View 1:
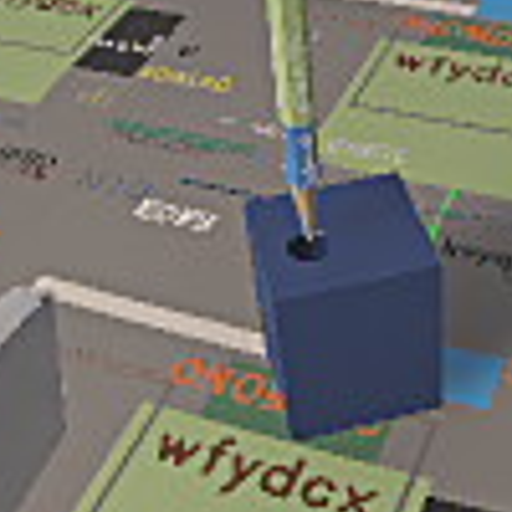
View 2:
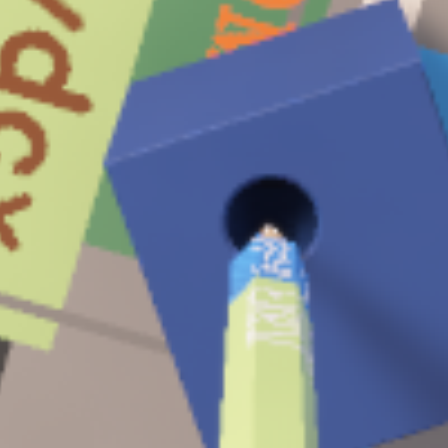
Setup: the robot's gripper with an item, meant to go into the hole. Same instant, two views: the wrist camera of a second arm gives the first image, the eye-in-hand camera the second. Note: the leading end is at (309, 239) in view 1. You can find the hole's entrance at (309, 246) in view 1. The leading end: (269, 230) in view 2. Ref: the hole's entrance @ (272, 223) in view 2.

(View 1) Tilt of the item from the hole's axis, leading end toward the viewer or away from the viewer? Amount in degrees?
0°

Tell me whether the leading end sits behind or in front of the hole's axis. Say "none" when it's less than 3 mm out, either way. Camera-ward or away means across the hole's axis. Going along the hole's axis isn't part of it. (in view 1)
none
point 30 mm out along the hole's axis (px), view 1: (298, 136)
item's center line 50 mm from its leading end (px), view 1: (291, 46)
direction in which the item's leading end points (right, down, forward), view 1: [0.02, 0.82, 0.58]
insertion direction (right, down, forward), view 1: [0.02, 0.82, 0.58]
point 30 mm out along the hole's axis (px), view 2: (272, 297)
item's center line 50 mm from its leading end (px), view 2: (269, 368)
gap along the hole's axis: 2.1 mm
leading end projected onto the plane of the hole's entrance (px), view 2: (269, 225)
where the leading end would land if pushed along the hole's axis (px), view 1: (310, 246)
